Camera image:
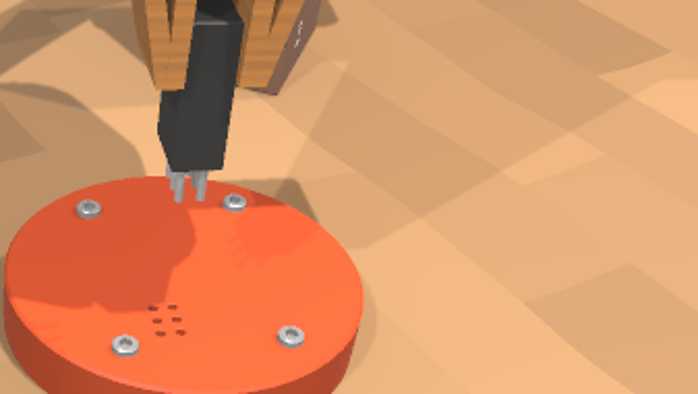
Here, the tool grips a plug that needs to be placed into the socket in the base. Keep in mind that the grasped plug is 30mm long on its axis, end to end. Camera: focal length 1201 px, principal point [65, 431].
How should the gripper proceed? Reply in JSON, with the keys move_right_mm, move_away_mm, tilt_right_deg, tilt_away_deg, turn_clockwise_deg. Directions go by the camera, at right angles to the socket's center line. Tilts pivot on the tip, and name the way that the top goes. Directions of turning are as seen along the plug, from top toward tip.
{"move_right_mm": -0.2, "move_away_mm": -0.1, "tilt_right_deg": 0, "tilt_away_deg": 0, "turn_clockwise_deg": 0}

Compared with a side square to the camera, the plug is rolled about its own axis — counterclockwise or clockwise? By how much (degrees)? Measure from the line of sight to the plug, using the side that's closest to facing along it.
counterclockwise, 16°

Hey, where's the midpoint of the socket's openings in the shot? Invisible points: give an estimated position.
[166, 319]

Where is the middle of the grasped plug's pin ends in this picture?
[184, 187]

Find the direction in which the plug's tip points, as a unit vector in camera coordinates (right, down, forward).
[-0.04, 0.72, 0.70]

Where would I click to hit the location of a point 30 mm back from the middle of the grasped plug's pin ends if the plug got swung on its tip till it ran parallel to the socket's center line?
[207, 4]

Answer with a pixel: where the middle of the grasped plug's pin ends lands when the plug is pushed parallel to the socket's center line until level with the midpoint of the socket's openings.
[167, 319]
